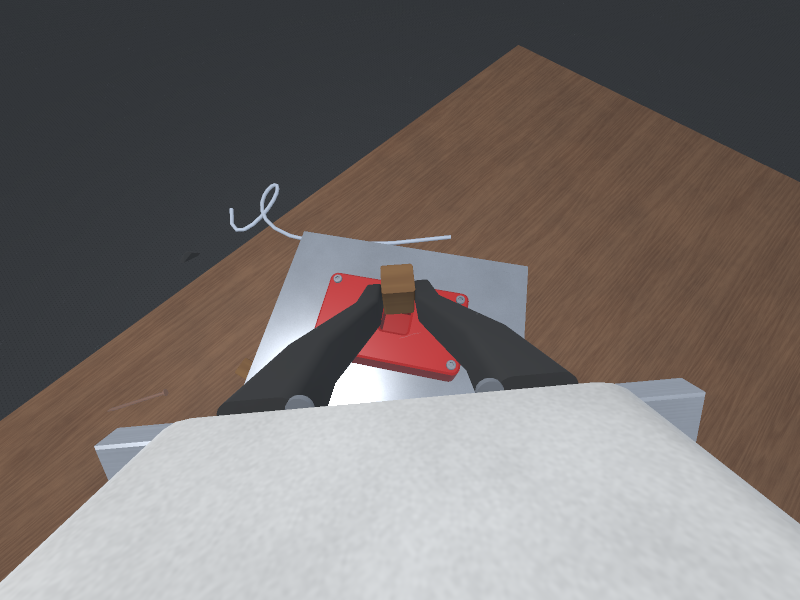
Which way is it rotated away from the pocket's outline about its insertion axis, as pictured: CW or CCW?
CCW
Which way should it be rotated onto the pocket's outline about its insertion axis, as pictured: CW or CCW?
CW
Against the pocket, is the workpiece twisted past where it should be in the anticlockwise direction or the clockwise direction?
anticlockwise
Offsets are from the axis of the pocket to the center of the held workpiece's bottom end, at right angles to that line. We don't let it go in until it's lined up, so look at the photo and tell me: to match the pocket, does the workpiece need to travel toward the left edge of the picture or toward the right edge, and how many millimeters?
Toward the left edge, 2.7 mm
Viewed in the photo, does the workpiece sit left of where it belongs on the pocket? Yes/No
No
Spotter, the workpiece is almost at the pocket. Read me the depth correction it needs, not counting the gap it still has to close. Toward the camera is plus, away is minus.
-1.1 mm
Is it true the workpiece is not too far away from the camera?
Yes
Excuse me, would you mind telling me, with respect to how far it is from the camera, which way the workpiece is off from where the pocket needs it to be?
Too near the camera
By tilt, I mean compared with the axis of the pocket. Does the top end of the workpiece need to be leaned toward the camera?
Yes
